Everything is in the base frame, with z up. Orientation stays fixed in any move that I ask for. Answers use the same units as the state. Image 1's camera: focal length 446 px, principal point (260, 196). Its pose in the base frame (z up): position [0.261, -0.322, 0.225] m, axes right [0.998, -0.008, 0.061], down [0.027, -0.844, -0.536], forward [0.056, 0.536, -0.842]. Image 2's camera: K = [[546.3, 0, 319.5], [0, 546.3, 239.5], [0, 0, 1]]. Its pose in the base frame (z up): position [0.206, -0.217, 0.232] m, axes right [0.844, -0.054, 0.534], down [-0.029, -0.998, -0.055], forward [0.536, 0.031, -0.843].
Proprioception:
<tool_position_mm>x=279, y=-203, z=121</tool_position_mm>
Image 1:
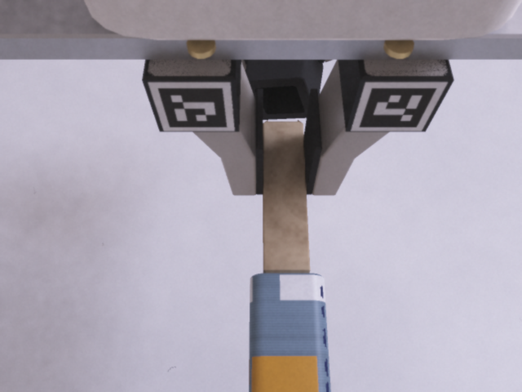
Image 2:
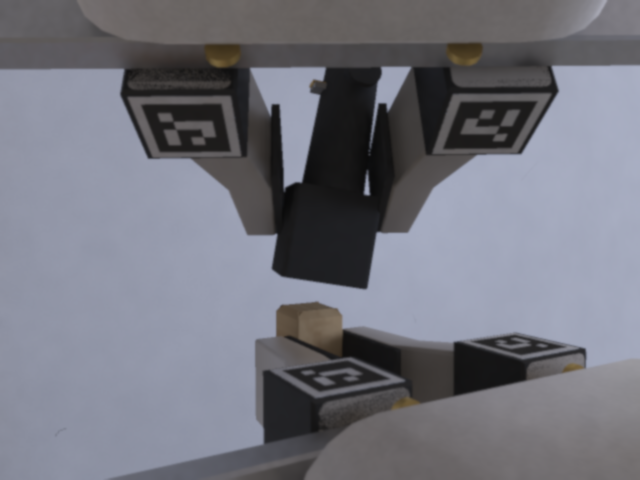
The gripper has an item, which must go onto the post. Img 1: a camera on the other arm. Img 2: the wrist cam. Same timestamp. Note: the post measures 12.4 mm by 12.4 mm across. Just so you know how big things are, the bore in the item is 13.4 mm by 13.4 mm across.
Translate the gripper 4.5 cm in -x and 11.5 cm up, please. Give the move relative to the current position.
x=-45, y=0, z=115
